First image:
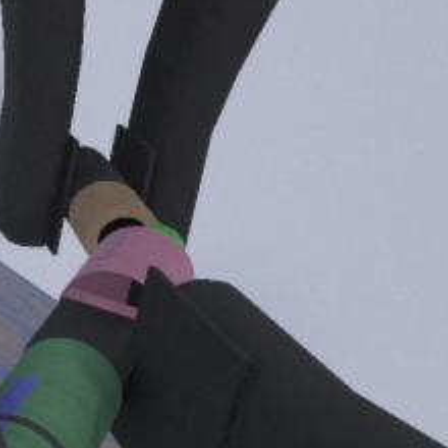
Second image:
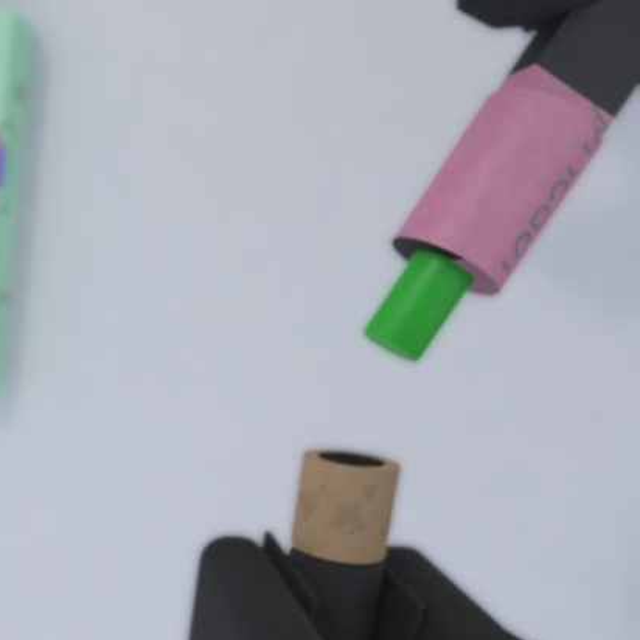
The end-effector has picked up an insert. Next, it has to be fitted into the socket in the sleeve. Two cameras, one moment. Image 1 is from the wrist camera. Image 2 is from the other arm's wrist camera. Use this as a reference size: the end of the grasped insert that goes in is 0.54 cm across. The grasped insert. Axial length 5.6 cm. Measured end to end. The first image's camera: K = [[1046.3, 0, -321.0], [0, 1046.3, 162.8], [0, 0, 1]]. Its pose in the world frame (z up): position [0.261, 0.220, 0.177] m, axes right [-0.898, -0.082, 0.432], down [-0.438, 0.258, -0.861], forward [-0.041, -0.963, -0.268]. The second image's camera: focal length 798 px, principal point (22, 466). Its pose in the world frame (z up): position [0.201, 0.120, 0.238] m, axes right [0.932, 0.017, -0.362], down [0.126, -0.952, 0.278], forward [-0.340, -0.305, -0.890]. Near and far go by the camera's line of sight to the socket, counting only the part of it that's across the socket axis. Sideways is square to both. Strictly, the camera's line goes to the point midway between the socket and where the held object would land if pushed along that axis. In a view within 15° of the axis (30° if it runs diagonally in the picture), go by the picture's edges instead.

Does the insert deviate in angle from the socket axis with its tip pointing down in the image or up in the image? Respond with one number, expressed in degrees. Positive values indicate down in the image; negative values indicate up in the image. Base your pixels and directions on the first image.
0
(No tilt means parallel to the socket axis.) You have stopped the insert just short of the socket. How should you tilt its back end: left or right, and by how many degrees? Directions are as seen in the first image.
Right, 27°
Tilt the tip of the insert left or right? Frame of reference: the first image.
Left
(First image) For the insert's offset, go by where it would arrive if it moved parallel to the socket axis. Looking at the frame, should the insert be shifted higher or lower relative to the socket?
Lower
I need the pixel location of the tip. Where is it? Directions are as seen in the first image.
(158, 247)
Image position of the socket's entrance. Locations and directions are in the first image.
(123, 240)
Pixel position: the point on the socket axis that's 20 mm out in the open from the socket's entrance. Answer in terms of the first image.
(177, 316)
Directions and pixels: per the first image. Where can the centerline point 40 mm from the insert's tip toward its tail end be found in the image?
(52, 410)
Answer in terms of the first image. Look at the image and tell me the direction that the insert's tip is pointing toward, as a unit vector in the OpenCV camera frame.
[0.57, -0.26, 0.78]
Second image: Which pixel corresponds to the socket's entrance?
(351, 459)
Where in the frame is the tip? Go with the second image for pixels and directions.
(389, 347)
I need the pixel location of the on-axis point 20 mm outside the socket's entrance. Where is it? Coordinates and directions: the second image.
(386, 241)
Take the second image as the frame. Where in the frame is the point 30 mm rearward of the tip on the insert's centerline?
(609, 23)
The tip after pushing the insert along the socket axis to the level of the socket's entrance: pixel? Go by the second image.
(368, 469)
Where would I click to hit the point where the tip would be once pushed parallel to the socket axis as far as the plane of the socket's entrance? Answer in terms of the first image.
(130, 210)
